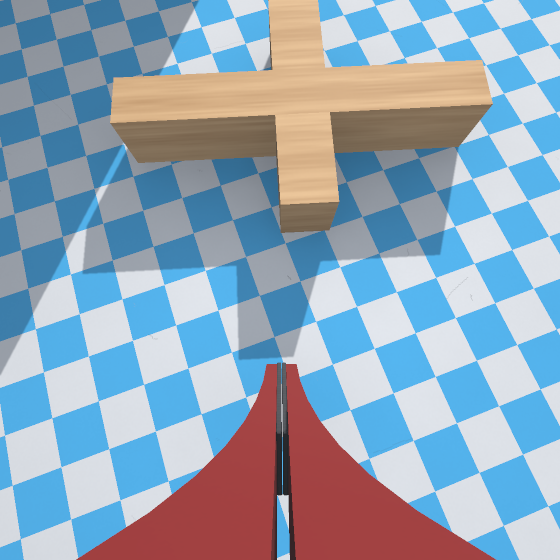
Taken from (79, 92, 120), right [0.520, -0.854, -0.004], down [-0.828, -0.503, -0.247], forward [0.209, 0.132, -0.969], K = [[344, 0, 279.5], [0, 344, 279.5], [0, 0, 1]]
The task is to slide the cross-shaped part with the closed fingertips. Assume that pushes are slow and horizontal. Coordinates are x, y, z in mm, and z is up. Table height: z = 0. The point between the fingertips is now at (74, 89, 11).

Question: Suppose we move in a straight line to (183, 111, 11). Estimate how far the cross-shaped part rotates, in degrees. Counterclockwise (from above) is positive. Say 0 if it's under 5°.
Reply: 44

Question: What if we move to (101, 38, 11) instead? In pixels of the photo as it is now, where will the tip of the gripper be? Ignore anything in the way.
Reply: (474, 400)

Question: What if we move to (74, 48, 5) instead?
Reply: (397, 460)

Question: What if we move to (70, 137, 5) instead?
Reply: (153, 320)
